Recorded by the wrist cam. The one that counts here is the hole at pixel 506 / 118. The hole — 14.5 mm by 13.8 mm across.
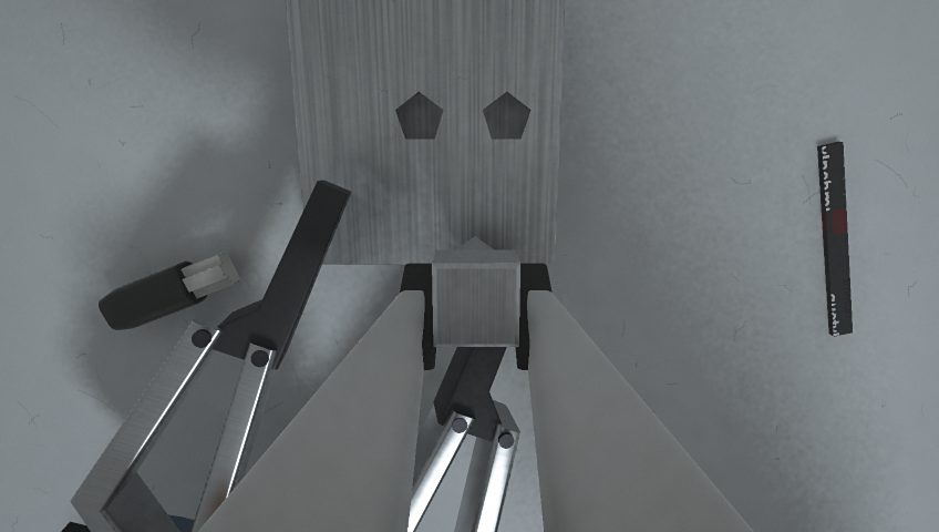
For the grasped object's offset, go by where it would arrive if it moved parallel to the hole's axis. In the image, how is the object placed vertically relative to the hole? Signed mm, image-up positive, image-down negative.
-40.6 mm
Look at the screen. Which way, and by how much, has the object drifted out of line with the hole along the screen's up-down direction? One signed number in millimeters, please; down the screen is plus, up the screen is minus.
+40.6 mm
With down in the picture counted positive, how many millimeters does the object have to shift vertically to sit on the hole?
-40.6 mm
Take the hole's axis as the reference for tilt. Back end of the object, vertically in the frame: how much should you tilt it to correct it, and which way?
2.3°, down
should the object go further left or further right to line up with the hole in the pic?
further right
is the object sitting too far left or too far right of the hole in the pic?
too far left
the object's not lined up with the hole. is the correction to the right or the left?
to the right
